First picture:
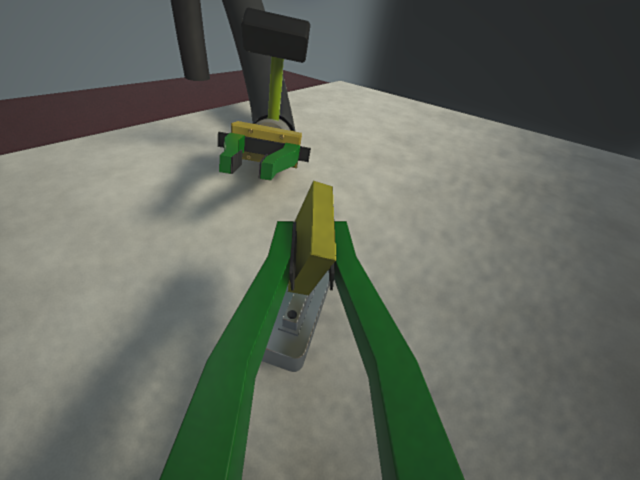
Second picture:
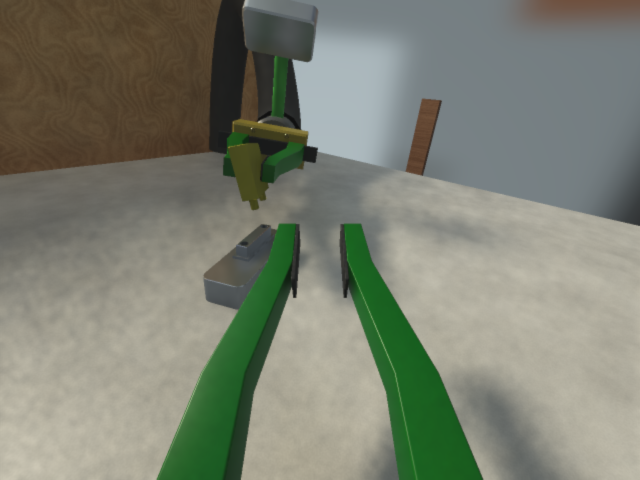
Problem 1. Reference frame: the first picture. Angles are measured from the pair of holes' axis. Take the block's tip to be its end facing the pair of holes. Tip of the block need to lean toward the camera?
Yes
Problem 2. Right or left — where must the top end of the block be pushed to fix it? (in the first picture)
It must be pushed to the left.
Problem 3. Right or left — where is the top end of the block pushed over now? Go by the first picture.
It is pushed over to the right.
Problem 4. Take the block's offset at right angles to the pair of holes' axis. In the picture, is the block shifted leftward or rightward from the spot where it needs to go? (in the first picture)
It's shifted leftward.
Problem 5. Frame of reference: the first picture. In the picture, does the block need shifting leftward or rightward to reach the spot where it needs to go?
It needs shifting rightward.
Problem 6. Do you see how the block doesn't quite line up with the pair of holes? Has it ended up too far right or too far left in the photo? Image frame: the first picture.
It's ended up too far left.
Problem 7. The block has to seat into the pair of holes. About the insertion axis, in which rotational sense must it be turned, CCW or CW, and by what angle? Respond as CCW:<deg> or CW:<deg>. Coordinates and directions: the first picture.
CW:17.8
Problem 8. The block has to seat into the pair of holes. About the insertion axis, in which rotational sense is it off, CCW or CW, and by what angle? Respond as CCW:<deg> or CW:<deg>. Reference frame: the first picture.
CCW:17.8
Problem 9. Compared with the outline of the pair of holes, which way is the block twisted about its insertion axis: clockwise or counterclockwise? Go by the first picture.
It's twisted counterclockwise.
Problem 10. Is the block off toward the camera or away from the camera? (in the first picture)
away from the camera
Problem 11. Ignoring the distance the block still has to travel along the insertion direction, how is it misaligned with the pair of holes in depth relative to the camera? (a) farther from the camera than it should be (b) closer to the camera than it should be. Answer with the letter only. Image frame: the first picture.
a
